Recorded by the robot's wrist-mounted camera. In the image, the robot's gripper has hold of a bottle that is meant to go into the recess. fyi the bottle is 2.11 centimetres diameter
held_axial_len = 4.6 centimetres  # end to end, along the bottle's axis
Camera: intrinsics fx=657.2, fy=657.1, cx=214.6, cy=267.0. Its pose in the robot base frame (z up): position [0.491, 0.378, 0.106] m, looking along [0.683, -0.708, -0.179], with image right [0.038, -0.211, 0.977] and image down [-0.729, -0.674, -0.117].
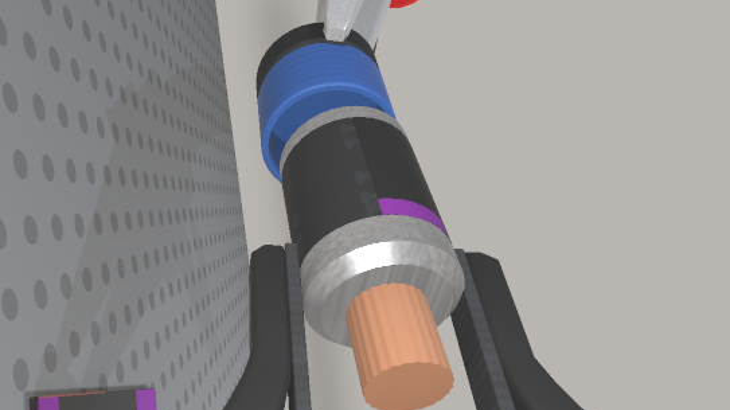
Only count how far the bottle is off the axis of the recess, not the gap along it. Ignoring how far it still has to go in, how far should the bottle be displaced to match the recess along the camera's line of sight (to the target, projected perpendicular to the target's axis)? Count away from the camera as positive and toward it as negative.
+5 mm

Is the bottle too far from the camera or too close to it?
Too close to the camera, by 5 mm.

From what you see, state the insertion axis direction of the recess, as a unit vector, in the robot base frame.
[1.00, 0.00, -0.04]

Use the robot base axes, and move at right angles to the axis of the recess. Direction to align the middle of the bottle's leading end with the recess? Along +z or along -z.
-z

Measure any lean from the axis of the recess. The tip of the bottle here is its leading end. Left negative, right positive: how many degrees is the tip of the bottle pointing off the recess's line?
-2°

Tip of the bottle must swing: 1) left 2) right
2

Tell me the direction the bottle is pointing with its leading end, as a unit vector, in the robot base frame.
[1.00, 0.00, -0.08]

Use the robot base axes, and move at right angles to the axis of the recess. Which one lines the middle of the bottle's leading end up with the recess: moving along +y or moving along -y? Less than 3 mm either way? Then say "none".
-y

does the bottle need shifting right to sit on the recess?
no

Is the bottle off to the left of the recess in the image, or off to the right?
It's off to the right.

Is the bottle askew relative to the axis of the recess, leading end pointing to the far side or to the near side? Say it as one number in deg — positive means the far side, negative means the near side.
0

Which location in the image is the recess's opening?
(329, 143)

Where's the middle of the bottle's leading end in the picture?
(341, 154)

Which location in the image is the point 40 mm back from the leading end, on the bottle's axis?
(396, 348)

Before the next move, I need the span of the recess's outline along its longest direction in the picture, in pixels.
124 px

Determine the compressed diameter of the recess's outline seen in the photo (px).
98 px

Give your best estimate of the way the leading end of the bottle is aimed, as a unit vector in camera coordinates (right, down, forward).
[-0.03, -0.72, 0.70]

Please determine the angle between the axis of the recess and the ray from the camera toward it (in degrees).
37 degrees

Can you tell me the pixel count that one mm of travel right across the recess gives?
5.6

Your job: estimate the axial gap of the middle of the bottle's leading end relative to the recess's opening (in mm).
10 mm

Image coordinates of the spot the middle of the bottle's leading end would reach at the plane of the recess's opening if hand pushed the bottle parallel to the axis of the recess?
(334, 118)

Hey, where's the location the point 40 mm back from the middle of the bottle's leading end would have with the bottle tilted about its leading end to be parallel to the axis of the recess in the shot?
(385, 350)
